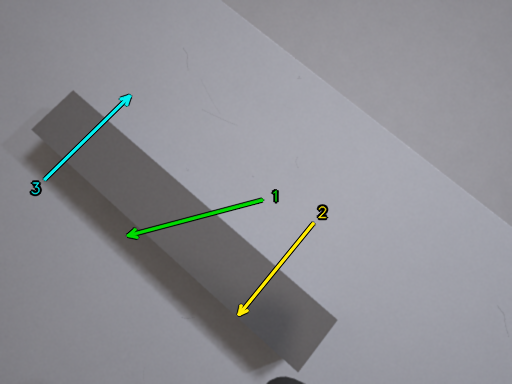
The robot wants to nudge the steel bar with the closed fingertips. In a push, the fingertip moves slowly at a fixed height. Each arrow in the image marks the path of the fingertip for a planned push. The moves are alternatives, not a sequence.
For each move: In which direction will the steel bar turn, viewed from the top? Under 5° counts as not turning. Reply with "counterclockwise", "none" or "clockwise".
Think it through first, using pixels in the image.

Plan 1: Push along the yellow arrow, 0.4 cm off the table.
Center of mass: [181, 221]
Path: [313, 223] to [239, 314]
Looking along the push, its line passes 7.4 cm left of the center of mass.
Pushing on the left turns it clockwise.
Answer: clockwise

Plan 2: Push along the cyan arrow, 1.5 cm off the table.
Center of mass: [181, 221]
Path: [45, 179] to [129, 96]
Looking along the push, its line passes 9.8 cm left of the center of mass.
Pushing on the left turns it clockwise.
Answer: clockwise
